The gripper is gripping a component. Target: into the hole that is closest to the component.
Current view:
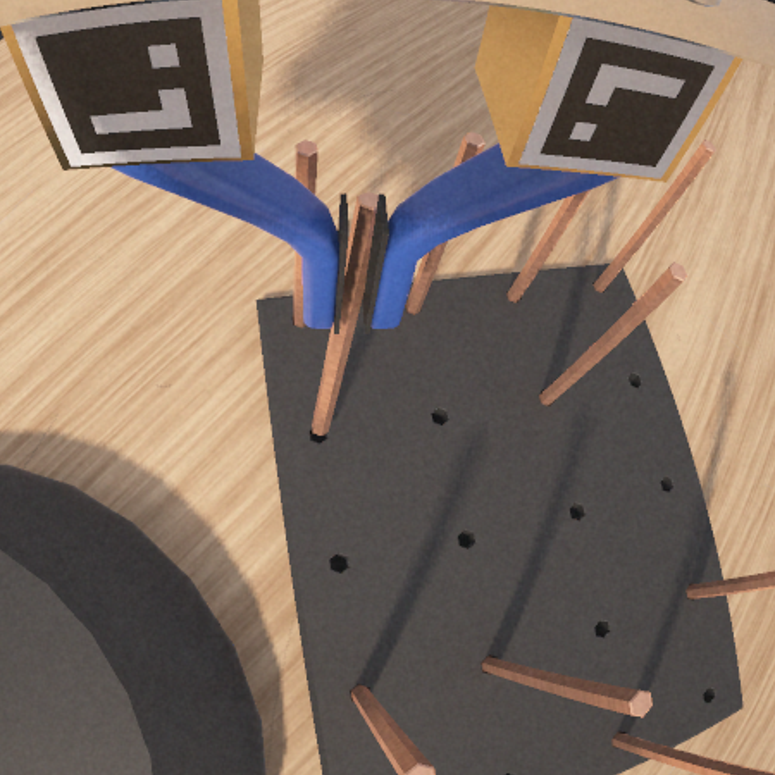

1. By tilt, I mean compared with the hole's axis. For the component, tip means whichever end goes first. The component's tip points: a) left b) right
a
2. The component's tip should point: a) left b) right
b
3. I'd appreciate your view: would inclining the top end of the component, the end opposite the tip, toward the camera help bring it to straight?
Yes
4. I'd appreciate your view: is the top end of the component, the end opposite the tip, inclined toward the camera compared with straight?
No
